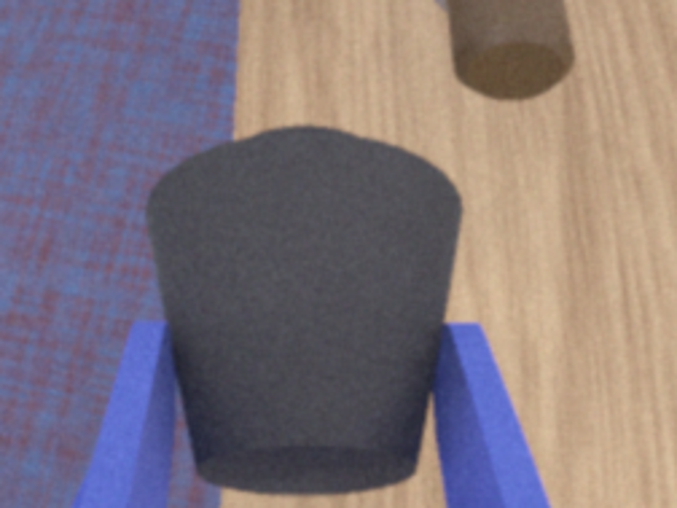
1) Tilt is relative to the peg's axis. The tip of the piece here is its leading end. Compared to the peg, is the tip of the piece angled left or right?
Left.
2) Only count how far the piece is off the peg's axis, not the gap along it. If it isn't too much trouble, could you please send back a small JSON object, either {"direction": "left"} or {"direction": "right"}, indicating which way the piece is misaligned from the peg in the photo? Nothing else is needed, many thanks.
{"direction": "left"}
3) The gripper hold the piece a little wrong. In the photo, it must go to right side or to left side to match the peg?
Right side
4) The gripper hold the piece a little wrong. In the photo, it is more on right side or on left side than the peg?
Left side
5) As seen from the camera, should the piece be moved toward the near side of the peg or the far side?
near
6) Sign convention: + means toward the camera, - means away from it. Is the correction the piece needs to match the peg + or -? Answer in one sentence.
The correction is +.
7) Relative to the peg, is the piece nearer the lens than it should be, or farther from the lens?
Farther
